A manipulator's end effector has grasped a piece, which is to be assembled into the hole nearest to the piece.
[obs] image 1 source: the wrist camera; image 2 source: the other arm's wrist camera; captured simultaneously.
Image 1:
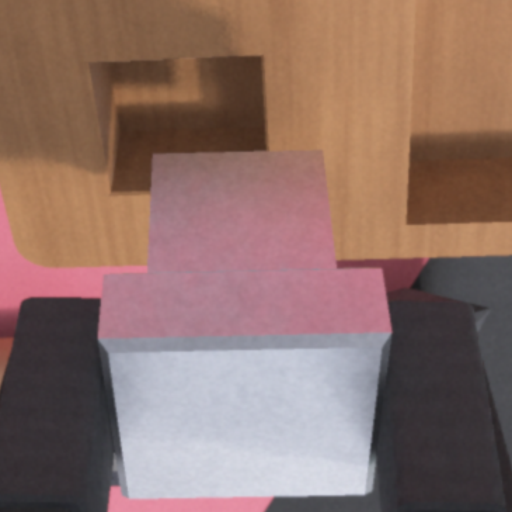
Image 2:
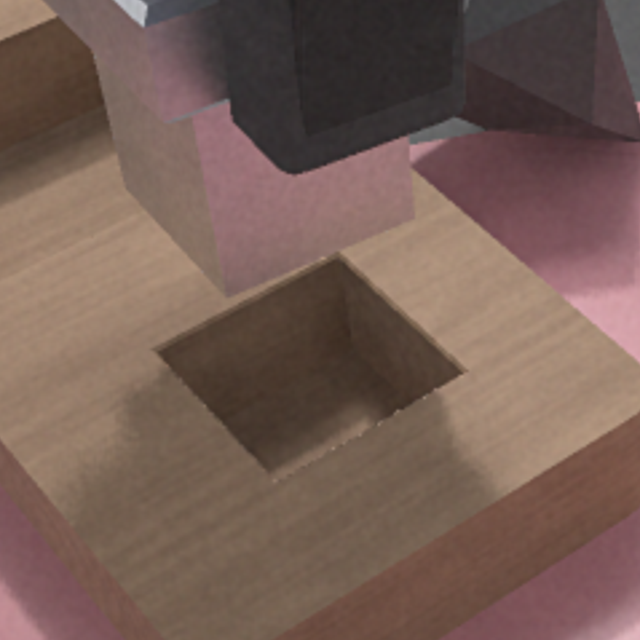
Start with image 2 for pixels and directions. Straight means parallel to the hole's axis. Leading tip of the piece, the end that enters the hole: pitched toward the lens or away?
Toward the lens
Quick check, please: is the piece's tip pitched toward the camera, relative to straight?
Yes
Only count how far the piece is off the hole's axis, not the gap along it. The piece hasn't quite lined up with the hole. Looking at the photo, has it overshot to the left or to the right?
It has overshot to the left.
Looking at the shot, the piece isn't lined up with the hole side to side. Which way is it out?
Left
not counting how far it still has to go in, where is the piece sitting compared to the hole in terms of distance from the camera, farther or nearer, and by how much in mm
farther, 8 mm
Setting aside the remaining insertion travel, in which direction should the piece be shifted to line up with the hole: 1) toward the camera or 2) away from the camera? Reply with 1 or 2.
1
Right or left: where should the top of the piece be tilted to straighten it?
left
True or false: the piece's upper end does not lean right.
false
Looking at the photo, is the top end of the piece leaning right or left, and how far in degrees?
Right, 2°
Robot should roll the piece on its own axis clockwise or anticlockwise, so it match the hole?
anticlockwise
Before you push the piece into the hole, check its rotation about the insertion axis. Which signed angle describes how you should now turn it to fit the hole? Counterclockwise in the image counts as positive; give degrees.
+3°
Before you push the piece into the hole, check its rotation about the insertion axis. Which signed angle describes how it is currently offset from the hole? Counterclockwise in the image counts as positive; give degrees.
-3°
